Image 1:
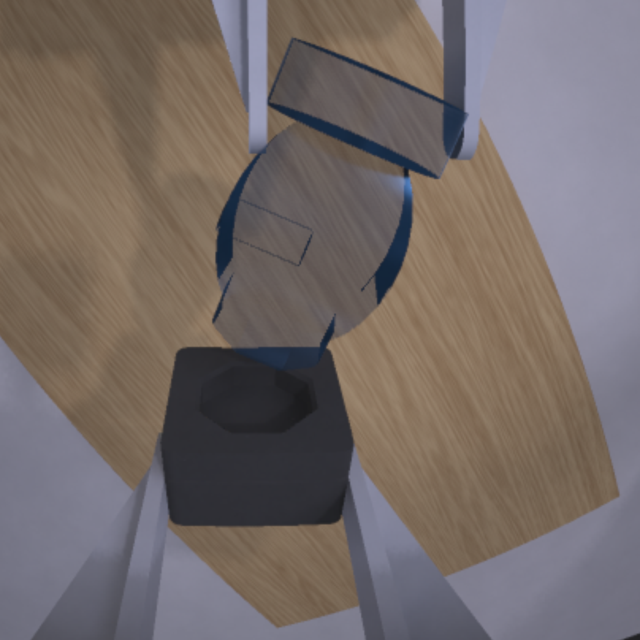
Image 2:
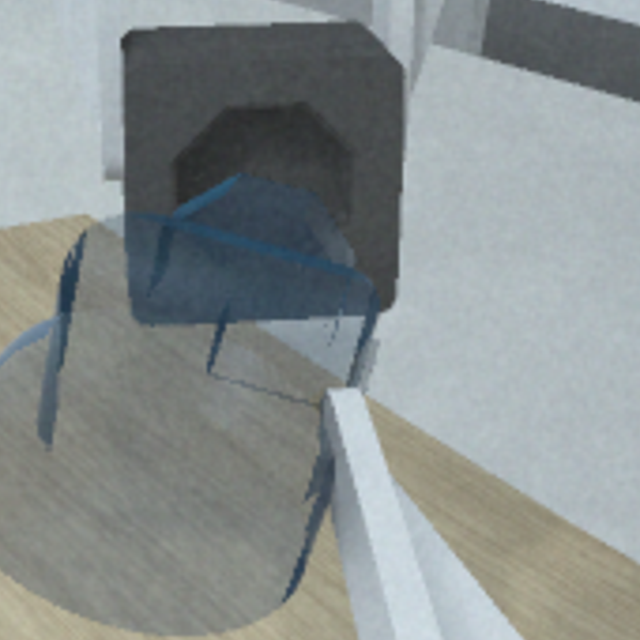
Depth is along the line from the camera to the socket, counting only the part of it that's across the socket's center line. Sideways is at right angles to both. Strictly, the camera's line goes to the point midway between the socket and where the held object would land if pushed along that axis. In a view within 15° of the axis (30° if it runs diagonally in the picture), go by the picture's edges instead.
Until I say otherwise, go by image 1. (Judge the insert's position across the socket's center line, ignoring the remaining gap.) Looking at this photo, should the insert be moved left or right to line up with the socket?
It should be moved left.
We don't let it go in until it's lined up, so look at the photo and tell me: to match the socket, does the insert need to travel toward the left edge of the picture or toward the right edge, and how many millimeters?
Toward the left edge, 2 mm
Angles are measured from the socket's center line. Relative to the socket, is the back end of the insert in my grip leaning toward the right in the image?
Yes
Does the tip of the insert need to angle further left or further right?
Further right
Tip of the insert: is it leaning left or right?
Left.
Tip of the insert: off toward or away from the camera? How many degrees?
Toward, 2°
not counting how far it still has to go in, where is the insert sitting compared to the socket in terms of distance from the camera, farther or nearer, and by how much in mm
farther, 5 mm
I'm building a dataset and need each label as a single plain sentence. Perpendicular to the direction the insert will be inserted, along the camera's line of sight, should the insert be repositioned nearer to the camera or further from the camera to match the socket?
It should be repositioned nearer to the camera.
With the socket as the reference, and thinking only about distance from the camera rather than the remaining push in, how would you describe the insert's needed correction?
Closer to the camera
